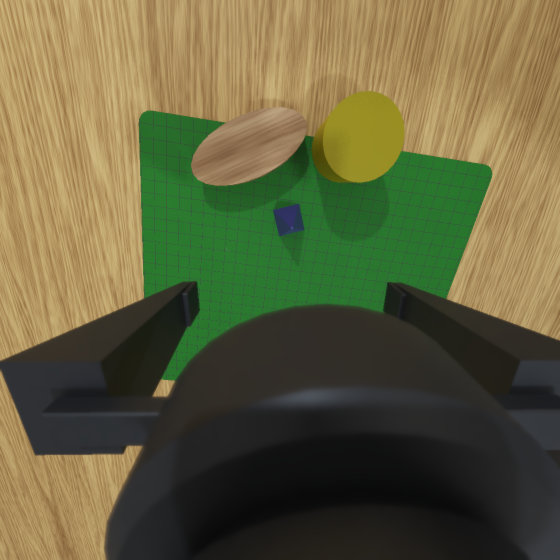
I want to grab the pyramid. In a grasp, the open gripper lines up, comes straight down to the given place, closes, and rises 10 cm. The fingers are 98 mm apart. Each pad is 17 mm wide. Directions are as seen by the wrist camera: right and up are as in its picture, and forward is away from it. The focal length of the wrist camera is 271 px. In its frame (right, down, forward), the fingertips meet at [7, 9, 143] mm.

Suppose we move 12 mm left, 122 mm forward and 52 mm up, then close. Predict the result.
It's held firmly, and lifts cleanly.
